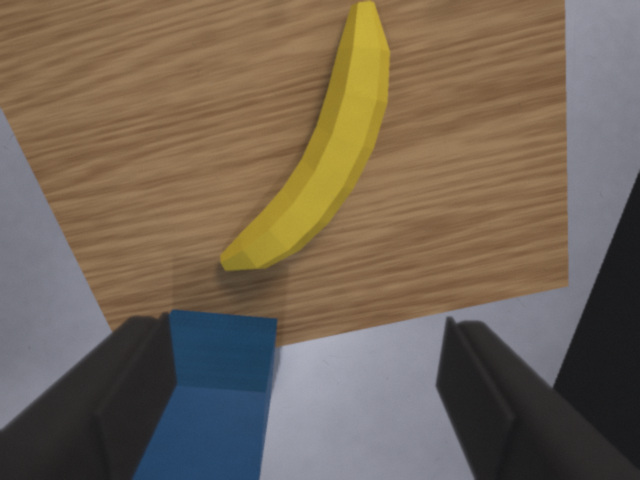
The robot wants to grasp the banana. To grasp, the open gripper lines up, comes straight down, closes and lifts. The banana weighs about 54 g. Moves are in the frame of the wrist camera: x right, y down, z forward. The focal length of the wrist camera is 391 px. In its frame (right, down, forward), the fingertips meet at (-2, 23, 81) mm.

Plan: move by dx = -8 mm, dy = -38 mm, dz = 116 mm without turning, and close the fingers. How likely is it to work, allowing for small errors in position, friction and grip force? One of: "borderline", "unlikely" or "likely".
likely
